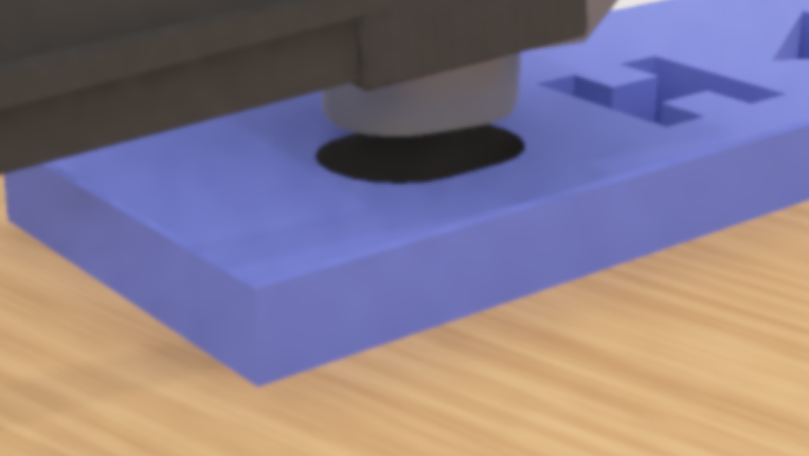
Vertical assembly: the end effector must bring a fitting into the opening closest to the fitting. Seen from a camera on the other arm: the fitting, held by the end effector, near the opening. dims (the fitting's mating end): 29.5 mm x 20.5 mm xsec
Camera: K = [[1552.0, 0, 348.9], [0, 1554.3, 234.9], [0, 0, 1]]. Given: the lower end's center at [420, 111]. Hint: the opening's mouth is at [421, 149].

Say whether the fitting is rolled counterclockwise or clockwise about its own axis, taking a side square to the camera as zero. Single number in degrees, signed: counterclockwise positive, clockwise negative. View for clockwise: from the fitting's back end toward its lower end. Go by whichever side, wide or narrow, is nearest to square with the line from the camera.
32
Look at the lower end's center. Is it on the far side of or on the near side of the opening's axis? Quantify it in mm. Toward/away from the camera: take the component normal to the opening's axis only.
Far side, 6.0 mm
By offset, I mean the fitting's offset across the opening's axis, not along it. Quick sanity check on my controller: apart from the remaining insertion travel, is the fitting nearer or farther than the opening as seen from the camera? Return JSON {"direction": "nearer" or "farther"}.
{"direction": "farther"}
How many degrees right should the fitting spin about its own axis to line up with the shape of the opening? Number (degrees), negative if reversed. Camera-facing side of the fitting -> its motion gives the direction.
8
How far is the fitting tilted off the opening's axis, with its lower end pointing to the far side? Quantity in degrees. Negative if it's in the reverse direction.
-2
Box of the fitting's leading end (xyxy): [327, 89, 512, 135]
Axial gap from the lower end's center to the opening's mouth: 3.7 mm
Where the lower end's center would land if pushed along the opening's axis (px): [420, 135]
